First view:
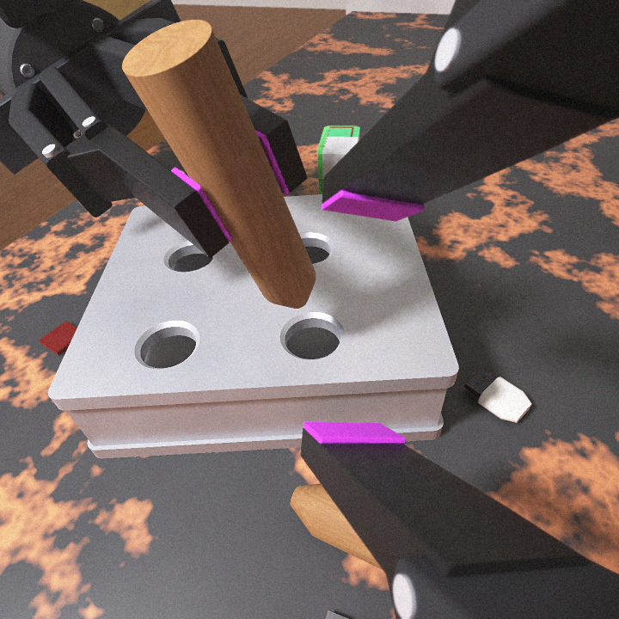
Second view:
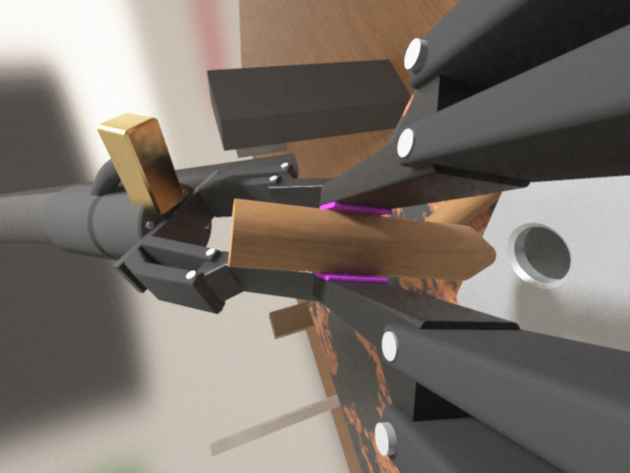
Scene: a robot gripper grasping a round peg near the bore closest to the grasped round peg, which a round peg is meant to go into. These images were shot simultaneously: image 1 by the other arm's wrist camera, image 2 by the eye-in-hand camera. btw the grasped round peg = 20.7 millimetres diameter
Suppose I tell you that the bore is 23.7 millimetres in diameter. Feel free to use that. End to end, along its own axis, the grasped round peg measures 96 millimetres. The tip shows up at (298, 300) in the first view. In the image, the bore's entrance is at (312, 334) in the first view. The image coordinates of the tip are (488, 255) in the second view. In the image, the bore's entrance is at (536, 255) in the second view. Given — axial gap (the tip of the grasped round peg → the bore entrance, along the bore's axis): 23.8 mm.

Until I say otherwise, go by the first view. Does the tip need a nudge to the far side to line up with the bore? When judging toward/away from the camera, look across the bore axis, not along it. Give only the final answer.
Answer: yes
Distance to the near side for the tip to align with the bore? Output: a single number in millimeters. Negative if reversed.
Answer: -3.5
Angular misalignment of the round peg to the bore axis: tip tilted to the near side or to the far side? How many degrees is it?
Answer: far side, 11°
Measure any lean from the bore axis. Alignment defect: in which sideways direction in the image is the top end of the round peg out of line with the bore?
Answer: Left
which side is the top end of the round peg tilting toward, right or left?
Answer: left
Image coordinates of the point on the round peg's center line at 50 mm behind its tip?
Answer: (248, 205)
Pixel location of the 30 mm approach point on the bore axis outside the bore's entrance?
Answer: (308, 280)
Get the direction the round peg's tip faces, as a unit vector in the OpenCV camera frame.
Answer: [0.27, 0.54, 0.80]
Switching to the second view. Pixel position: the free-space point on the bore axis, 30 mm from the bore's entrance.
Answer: (478, 273)
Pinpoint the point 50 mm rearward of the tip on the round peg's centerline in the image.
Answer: (370, 245)
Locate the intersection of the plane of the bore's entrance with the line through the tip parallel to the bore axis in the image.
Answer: (533, 242)
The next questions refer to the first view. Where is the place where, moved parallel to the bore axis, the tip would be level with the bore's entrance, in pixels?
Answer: (302, 341)
